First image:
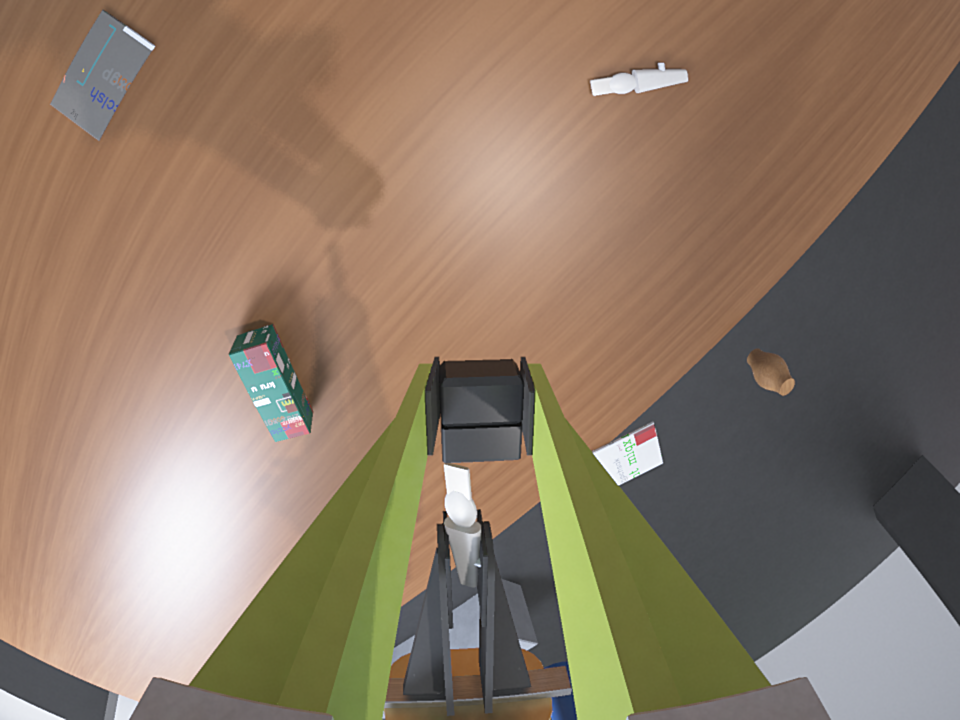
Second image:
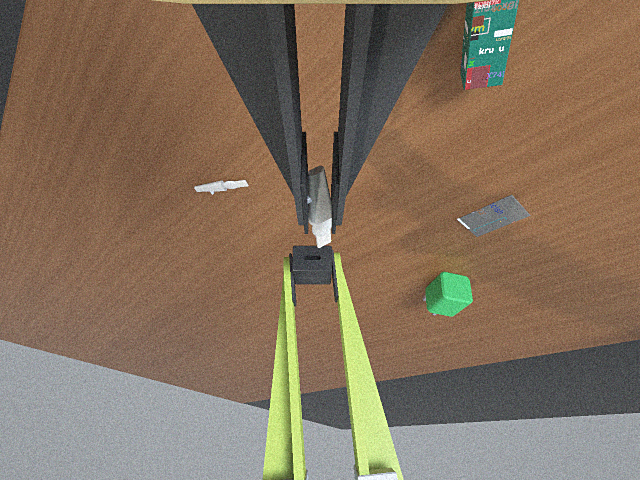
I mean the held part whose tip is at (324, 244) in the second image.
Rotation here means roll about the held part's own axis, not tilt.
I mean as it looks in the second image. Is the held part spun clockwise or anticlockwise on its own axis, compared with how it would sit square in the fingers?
Anticlockwise

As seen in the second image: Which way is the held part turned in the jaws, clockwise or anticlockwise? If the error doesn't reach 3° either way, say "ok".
Anticlockwise
